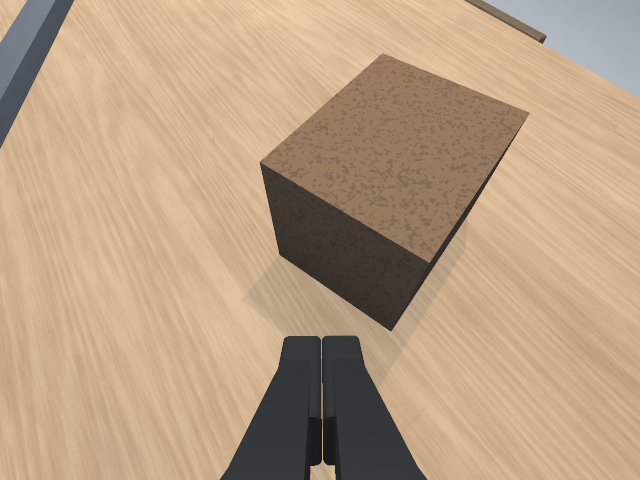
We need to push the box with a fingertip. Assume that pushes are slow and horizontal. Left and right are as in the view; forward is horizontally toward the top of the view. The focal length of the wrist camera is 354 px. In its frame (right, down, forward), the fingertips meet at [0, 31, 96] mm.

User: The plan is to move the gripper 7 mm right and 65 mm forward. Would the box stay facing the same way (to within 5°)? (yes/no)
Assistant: no

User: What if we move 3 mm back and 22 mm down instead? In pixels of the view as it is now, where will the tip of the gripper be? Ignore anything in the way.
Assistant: [321, 381]

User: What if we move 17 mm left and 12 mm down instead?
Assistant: [266, 364]

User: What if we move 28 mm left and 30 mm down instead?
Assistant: [239, 376]

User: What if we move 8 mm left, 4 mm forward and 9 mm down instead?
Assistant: [295, 347]
